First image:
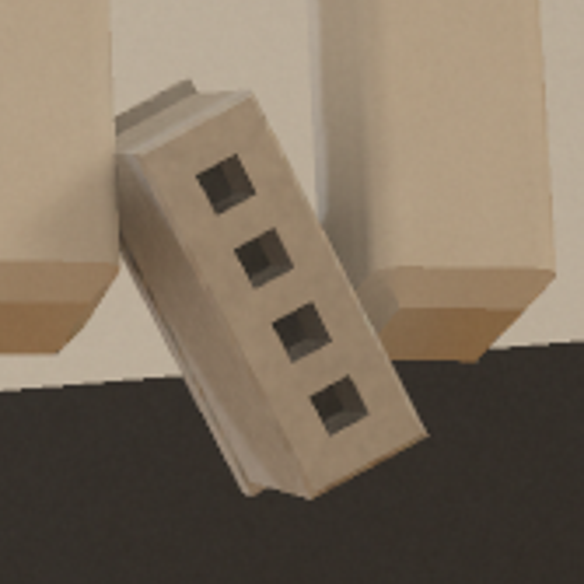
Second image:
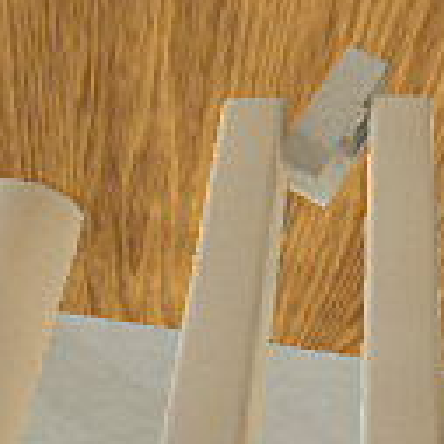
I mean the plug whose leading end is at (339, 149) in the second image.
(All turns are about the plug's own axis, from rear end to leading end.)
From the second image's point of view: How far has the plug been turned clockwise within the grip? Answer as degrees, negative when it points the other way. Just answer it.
29

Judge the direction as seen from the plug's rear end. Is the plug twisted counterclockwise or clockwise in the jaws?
clockwise

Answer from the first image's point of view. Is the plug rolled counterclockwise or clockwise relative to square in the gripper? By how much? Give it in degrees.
counterclockwise, 29°

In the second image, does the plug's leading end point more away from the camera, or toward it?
away

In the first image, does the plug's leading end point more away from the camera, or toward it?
toward

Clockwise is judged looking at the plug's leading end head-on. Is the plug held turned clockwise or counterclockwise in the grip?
counterclockwise
